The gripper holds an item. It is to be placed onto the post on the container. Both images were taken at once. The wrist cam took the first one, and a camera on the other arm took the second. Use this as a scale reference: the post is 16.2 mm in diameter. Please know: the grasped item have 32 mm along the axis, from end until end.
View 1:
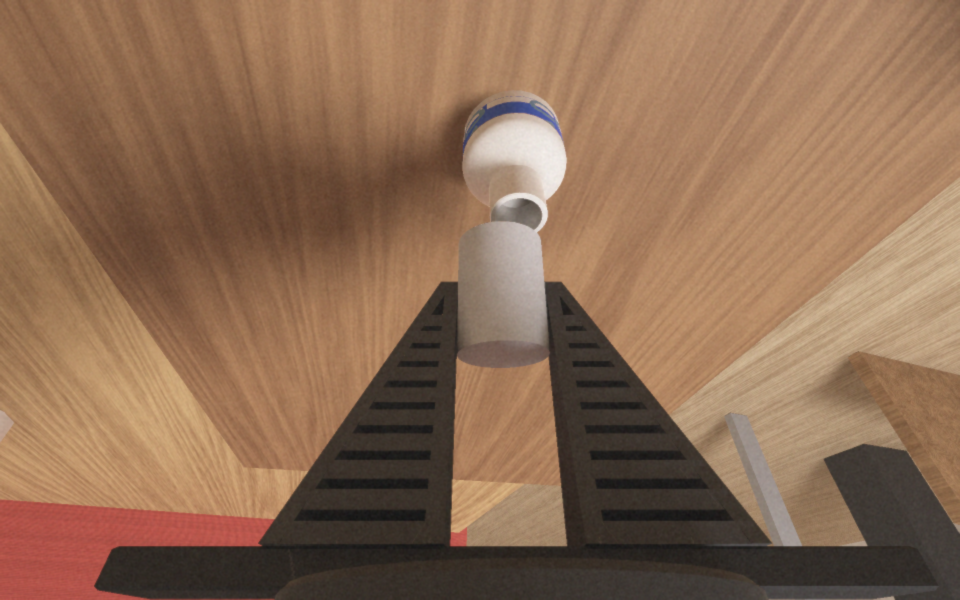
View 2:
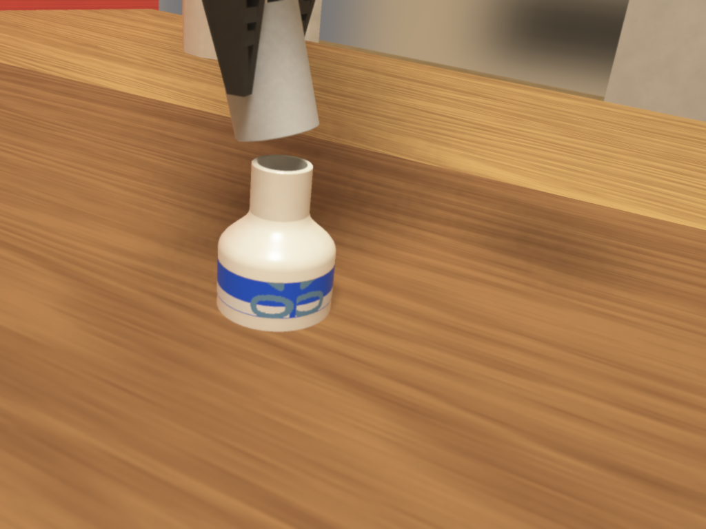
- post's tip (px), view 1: (518, 217)
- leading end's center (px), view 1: (499, 244)
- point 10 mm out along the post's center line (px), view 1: (520, 241)
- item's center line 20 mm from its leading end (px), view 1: (501, 310)
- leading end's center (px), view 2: (277, 131)
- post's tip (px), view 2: (282, 163)
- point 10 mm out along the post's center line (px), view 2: (284, 125)
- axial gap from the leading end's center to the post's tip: 6.6 mm
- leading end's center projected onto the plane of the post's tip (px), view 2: (276, 155)
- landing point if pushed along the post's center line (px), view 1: (498, 228)

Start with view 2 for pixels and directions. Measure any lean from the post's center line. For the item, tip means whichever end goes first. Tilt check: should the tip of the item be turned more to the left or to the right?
left

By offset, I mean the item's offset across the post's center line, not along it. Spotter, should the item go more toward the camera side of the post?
Yes

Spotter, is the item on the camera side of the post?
No

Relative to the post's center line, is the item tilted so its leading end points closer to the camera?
yes

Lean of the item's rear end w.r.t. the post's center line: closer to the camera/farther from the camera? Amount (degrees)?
5° farther

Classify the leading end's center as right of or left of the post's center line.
left

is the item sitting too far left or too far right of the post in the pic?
too far left
